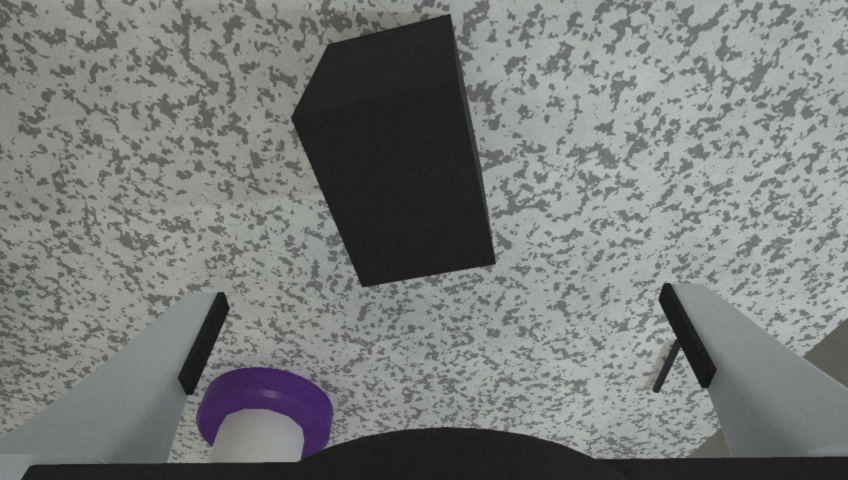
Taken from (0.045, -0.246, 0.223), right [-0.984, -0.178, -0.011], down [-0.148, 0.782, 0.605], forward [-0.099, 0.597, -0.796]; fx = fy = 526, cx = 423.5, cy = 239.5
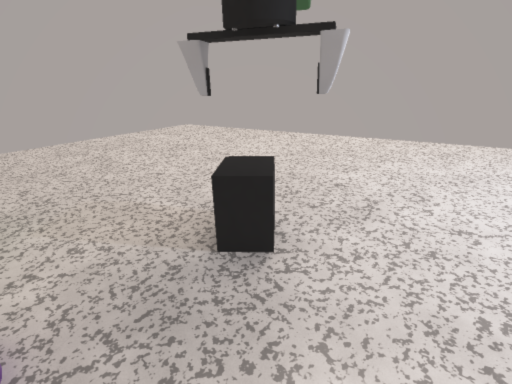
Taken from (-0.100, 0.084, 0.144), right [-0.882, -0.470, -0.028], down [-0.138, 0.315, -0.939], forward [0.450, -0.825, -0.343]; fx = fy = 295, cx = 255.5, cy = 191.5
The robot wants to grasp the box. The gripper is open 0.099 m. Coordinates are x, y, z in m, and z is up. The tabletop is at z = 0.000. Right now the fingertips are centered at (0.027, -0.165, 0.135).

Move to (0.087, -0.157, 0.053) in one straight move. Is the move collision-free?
No

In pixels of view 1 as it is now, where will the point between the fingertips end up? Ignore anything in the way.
(264, 127)

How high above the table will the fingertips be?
0.053 m
